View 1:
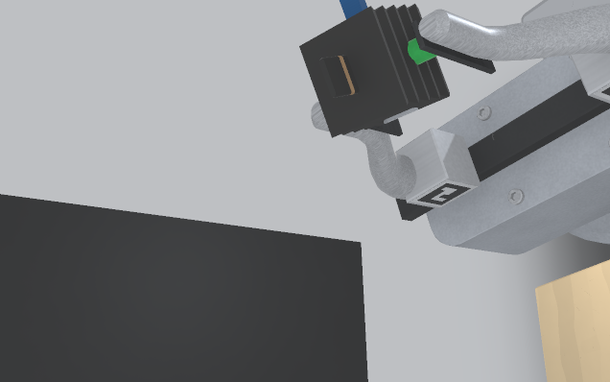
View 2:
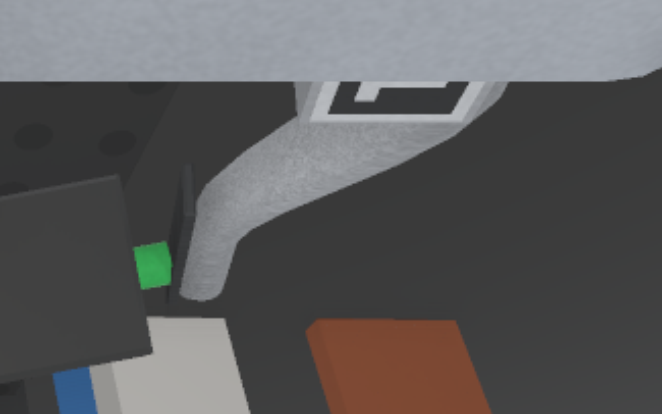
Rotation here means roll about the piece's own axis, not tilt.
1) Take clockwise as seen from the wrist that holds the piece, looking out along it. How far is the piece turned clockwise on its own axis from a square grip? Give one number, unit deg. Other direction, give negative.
-11
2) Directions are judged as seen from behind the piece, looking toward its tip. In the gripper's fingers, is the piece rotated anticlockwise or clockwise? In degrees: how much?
Anticlockwise, 11°
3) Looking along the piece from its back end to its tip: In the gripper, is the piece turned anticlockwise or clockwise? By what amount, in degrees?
Anticlockwise, 11°
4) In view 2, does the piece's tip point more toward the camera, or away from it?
Away
